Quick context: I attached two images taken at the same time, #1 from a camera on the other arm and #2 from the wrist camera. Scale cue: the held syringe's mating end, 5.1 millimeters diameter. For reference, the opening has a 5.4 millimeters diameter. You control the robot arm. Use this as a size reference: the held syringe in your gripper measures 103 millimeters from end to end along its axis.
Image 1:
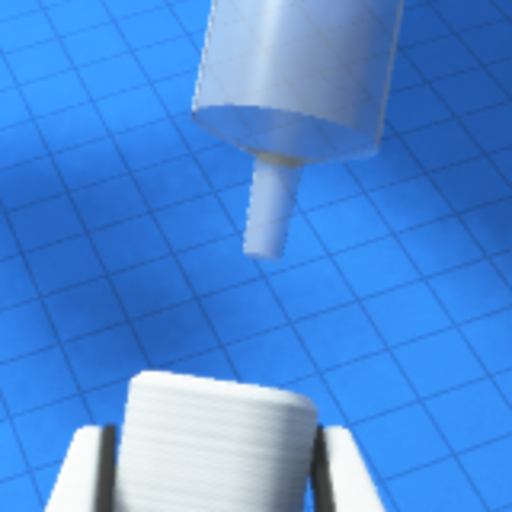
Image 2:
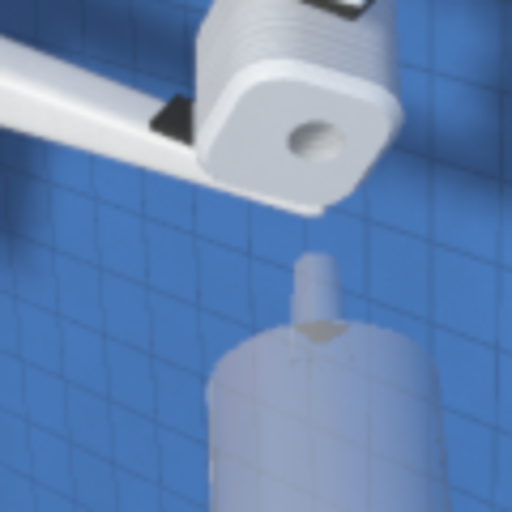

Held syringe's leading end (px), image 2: (316, 266)
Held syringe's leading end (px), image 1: (262, 257)
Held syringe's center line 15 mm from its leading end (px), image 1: (287, 118)
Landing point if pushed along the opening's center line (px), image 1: (242, 386)

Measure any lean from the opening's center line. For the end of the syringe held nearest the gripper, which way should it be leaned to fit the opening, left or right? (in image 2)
left

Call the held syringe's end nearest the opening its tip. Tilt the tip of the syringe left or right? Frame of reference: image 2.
Right
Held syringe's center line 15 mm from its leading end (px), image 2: (324, 404)
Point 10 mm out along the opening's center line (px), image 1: (236, 287)

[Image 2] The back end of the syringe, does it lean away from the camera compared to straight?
Yes

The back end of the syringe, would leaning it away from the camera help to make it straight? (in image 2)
No
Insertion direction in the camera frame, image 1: [-0.15, 0.99, -0.02]

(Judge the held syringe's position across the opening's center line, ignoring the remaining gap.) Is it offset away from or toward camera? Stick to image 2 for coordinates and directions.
Away

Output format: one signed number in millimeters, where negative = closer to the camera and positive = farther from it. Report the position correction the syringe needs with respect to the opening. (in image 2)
-2.1
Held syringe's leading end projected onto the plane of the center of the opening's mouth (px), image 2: (313, 156)
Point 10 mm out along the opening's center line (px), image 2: (318, 221)
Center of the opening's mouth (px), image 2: (316, 141)
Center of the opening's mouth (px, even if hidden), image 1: (222, 383)

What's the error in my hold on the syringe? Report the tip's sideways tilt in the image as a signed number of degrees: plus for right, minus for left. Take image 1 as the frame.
-1.9°

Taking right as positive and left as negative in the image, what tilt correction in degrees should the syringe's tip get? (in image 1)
1.9°
